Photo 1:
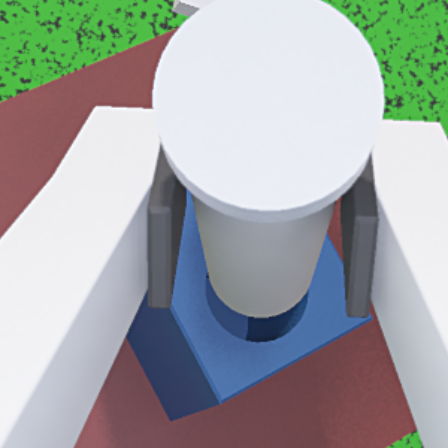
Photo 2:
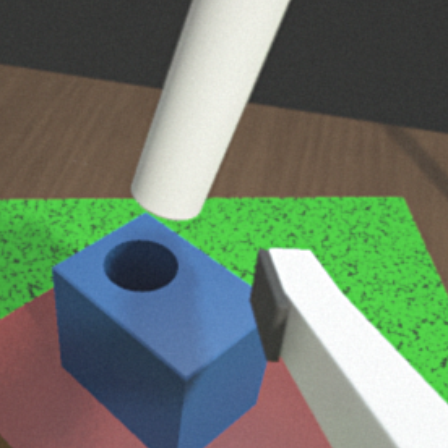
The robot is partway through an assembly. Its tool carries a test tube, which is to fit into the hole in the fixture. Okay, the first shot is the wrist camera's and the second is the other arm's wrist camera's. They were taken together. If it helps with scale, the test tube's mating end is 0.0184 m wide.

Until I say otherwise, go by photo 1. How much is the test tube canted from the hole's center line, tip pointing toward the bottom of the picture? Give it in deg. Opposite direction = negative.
-2

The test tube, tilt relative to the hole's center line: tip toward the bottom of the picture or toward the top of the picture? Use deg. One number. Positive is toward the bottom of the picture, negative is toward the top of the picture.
-2

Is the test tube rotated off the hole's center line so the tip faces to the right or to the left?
Right

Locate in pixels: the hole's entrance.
x=257, y=288

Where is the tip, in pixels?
x=260, y=265

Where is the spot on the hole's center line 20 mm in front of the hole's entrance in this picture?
x=288, y=269

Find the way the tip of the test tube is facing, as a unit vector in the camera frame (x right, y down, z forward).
[-0.02, 0.19, 0.98]

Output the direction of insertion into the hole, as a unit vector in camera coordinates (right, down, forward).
[-0.29, 0.22, 0.93]

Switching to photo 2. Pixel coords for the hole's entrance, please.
x=140, y=265

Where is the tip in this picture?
x=165, y=200

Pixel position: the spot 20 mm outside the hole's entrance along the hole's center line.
x=143, y=208

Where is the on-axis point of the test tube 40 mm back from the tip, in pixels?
x=222, y=48

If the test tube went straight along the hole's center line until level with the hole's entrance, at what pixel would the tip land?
x=160, y=262

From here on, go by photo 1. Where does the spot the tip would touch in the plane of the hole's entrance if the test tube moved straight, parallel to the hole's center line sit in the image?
x=228, y=287

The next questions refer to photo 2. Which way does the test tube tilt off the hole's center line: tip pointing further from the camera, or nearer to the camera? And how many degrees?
Nearer, 7°

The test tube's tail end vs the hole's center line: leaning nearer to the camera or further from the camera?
Further
